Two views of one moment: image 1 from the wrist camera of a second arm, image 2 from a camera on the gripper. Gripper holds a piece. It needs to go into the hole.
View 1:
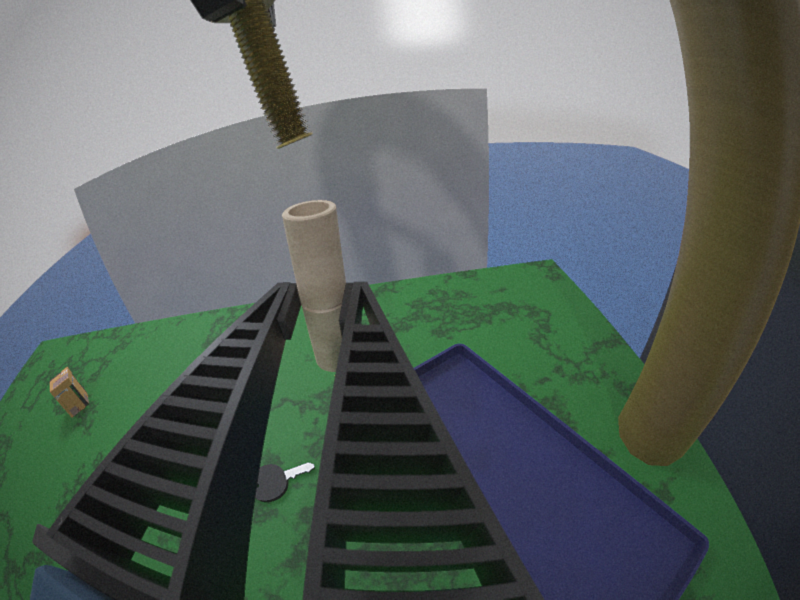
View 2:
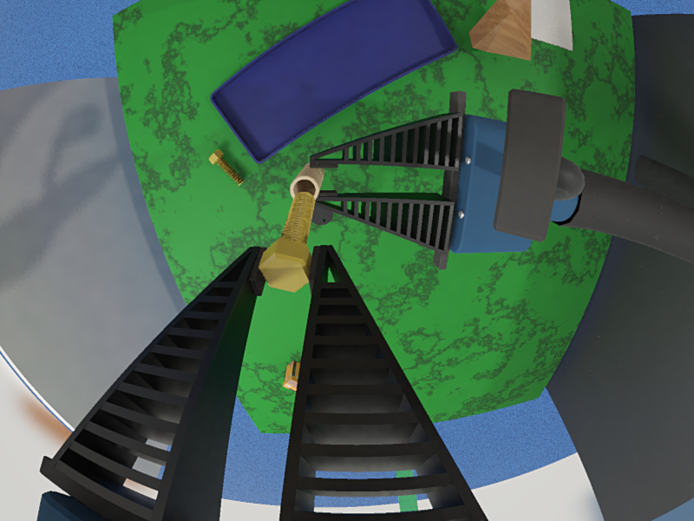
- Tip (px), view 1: (295, 142)
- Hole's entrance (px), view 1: (308, 208)
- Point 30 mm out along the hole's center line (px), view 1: (294, 96)
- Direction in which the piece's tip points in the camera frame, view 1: [0.29, 0.80, 0.52]
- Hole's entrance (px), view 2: (304, 190)
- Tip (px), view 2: (304, 200)
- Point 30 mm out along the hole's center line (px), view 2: (295, 207)
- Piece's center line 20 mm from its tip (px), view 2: (297, 226)
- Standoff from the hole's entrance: 18.6 mm
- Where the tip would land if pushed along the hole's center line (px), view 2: (308, 191)
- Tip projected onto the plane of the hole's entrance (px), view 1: (305, 211)
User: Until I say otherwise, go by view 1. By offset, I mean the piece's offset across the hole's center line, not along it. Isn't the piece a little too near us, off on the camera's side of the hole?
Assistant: Yes
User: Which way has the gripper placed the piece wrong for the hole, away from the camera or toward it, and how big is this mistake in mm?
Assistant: Toward the camera, 1.9 mm.
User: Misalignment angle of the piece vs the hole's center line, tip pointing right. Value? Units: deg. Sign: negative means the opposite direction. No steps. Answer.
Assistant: 13
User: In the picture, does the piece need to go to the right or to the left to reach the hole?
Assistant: It needs to go to the right.
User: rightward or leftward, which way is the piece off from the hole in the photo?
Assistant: leftward
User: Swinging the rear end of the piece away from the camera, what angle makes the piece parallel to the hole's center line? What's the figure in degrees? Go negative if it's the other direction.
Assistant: -6
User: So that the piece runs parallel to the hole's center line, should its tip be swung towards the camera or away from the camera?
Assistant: Away
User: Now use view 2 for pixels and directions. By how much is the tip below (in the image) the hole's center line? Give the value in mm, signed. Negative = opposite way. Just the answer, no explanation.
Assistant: 0.6
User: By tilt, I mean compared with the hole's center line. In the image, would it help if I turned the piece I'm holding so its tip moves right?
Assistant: No
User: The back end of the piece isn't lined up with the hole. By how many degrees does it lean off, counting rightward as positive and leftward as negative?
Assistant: -2°
